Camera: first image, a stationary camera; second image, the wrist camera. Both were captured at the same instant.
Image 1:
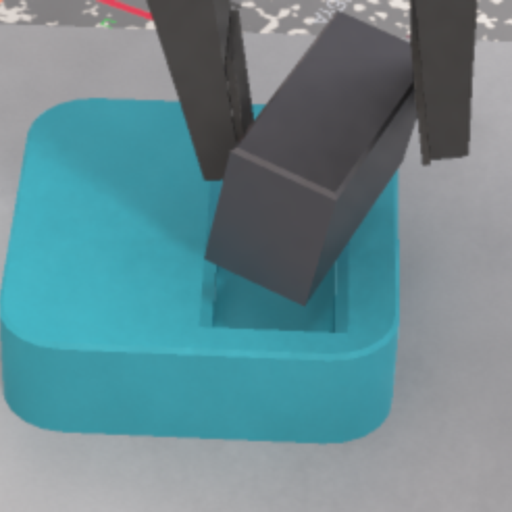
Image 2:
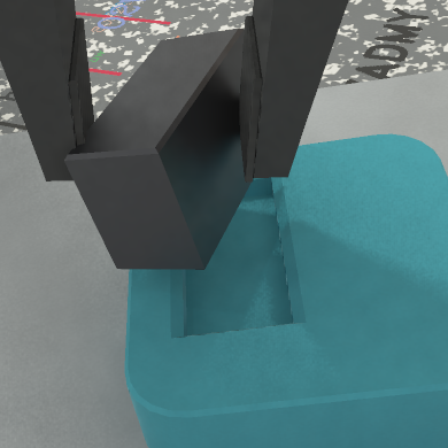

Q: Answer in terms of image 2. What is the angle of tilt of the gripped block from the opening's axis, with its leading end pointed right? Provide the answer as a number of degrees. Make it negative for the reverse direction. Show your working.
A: Leading end at [201, 202]
20 mm back along its center line: [167, 110]
If it were straight, that would be at [185, 112]
The difference has a component of 18.1 px left
At about 5.76 px/mm, that's 18.1 / 5.76 = 3.1 mm
Its top leans asin(3.1 / 20) = 9° that way, so its leading end points right
Final answer: 9
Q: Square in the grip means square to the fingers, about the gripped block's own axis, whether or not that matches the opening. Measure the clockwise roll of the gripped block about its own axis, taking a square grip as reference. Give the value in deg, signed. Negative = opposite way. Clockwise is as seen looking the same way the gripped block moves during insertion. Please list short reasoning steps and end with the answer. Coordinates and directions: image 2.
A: Across its leading end, its midline runs from [164, 203] to [241, 200]
Square in the fingers, that would run from [161, 214] to [243, 189]
So it's rolled about 25° clockwise
Final answer: 25
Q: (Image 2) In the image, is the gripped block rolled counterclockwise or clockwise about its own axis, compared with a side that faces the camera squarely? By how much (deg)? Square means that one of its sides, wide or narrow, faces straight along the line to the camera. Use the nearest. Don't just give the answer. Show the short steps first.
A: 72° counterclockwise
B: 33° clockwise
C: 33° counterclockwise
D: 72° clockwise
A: Across its leading end, its midline runs from [164, 203] to [241, 200]
Square to the camera, that would run from [161, 217] to [242, 186]
So it's rolled about 33° clockwise
Final answer: B
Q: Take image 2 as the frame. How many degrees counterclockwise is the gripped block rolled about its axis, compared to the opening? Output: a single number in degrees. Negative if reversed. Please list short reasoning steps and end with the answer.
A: Across its leading end, its midline runs from [164, 203] to [241, 200]
Matched to the opening, that would run from [161, 213] to [243, 190]
So it's rolled about 22° clockwise
Final answer: -22
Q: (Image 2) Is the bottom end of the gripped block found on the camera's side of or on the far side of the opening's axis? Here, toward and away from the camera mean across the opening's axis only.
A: far side
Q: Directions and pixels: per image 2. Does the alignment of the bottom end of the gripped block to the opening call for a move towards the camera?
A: yes
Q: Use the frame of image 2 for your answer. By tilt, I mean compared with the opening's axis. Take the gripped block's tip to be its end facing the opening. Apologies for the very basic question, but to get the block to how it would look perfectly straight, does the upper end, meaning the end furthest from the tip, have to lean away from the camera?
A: No
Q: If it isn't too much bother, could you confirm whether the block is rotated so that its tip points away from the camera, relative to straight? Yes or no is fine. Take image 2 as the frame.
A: No
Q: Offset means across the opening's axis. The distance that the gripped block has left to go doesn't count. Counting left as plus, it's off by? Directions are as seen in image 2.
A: 4.1 mm
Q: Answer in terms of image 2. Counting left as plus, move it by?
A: -4.1 mm
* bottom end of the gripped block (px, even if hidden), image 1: [305, 211]
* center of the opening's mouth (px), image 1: [277, 240]
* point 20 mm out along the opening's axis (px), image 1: [281, 141]
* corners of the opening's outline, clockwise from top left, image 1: [223, 162], [338, 167], [335, 324], [211, 319]
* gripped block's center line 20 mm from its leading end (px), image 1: [331, 120]
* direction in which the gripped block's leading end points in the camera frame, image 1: [-0.15, 0.62, 0.77]
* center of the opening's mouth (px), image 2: [230, 242]
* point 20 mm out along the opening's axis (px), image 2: [217, 158]
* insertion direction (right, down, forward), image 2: [0.16, 0.69, 0.70]
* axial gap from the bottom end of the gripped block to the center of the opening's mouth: 8.4 mm
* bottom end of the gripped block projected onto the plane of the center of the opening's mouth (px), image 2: [207, 234]
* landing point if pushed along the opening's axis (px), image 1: [302, 252]
